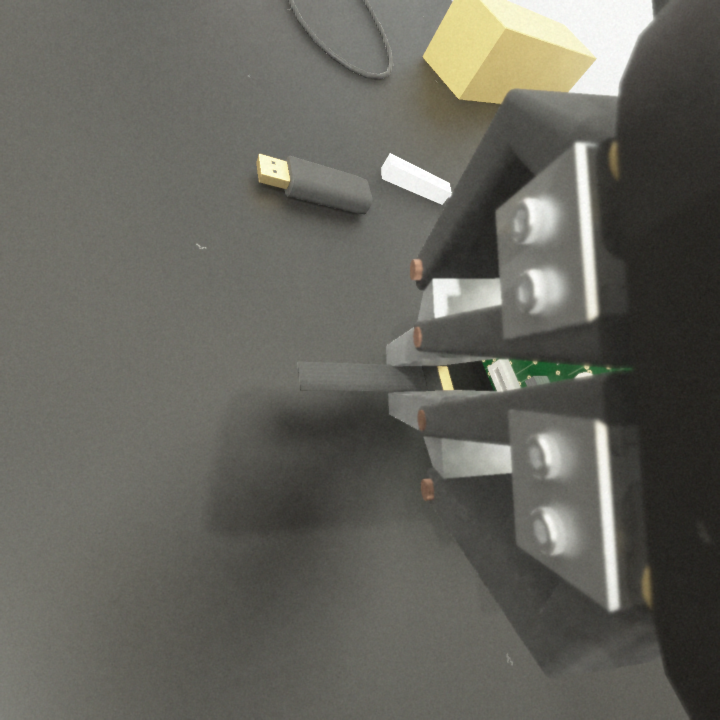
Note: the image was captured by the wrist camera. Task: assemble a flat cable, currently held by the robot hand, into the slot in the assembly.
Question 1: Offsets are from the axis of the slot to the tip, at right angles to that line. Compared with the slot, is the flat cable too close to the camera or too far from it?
Too close
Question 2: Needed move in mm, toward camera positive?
-2.3 mm
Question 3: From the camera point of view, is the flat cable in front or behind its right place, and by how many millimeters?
In front, 2.3 mm
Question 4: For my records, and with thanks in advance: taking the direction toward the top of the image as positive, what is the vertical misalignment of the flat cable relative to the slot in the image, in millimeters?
+1.1 mm
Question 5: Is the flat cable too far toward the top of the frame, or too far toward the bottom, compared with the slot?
Too far toward the top
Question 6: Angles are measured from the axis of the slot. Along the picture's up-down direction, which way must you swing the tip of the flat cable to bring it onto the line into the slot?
Upward
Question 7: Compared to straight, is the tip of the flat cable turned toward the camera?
Yes
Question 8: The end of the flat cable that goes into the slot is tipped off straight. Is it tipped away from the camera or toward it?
toward
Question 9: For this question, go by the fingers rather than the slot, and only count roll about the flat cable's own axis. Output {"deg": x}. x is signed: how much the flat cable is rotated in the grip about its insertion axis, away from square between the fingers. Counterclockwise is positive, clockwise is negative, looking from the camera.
{"deg": 23}
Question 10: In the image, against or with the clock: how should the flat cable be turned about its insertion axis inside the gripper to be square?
with the clock
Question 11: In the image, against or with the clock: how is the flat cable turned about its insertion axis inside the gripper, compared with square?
against the clock
